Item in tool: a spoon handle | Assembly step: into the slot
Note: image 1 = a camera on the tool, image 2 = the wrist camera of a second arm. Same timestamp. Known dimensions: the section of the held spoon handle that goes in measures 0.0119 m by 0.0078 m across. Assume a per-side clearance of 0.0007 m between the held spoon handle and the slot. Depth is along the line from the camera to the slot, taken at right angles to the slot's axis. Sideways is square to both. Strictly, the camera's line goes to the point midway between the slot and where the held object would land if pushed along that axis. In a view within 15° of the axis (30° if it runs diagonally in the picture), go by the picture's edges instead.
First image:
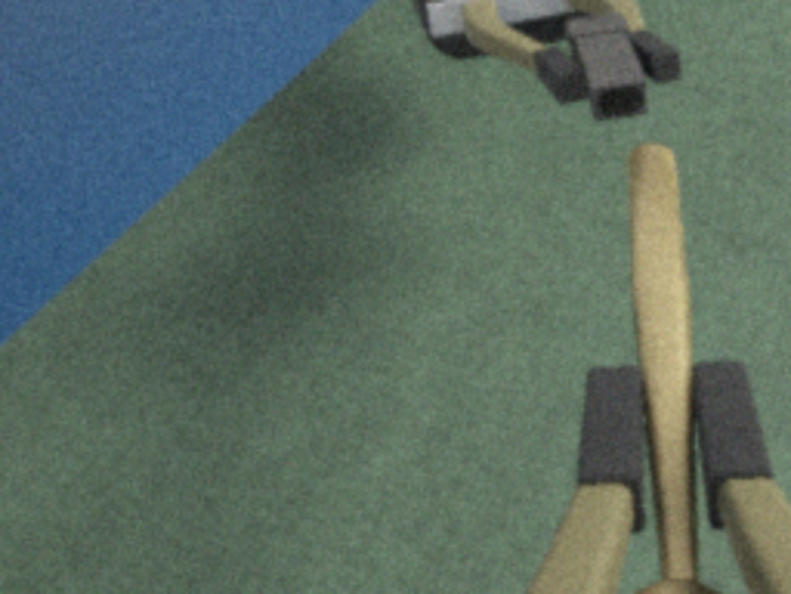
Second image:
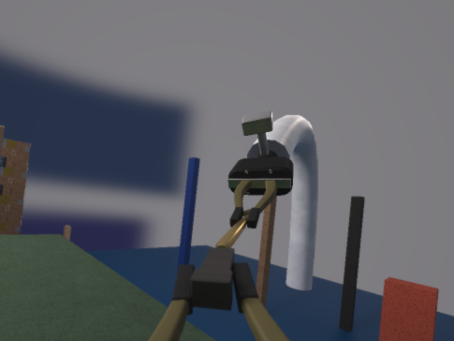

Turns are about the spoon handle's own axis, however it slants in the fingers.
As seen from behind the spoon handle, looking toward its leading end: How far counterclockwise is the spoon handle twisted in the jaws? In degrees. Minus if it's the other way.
-9
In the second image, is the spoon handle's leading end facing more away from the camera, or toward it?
Toward
